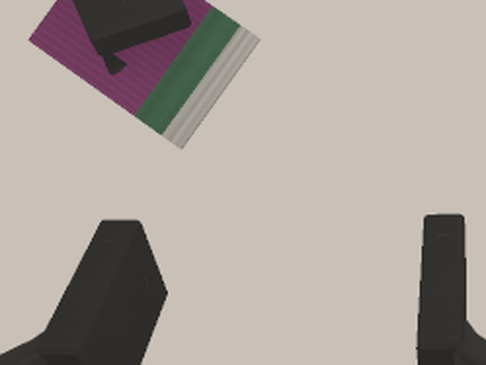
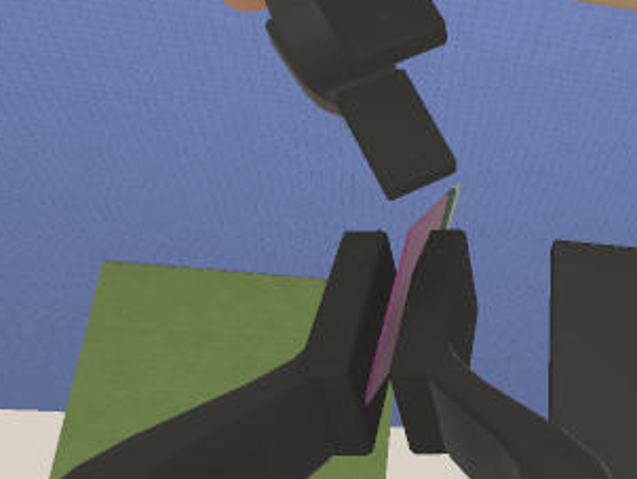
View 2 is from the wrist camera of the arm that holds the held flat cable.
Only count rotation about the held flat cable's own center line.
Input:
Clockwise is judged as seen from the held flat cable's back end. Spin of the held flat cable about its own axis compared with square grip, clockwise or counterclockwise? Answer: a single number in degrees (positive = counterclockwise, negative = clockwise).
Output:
-18
